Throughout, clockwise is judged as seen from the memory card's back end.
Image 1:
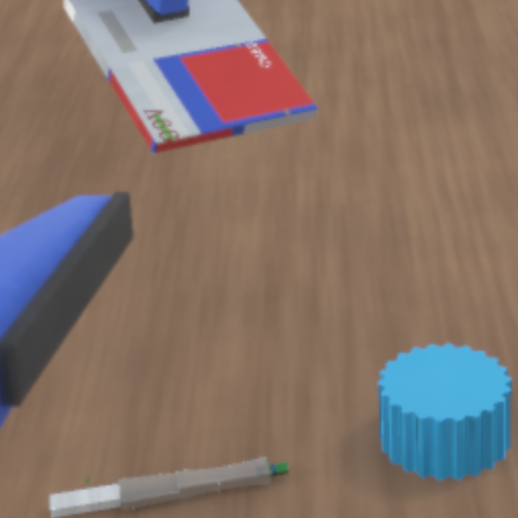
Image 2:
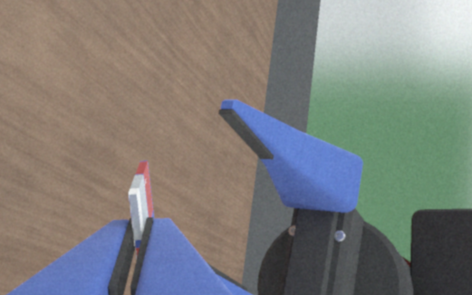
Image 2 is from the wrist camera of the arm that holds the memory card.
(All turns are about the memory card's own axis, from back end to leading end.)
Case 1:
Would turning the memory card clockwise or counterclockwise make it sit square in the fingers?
Clockwise
